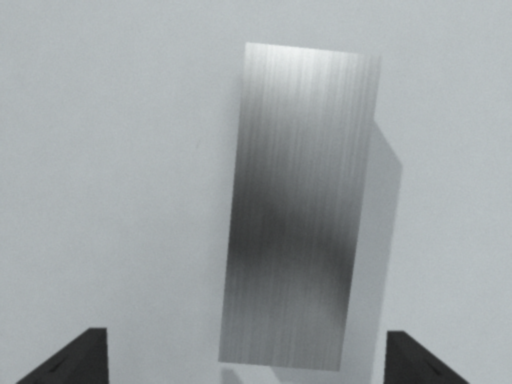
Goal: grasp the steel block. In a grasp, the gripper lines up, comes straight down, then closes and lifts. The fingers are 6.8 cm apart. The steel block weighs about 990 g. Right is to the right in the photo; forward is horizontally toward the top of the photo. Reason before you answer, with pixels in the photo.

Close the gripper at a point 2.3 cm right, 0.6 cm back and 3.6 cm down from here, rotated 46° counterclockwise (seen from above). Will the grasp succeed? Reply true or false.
Open fingertips: (244, 381) and (392, 246)
Their height above the table: 2.0 cm
Way in: clear.
The fingers overlap it by 2.2 cm from their tips.
They meet a corner or a slope.
That's too steep for friction to hold.
Answer: false
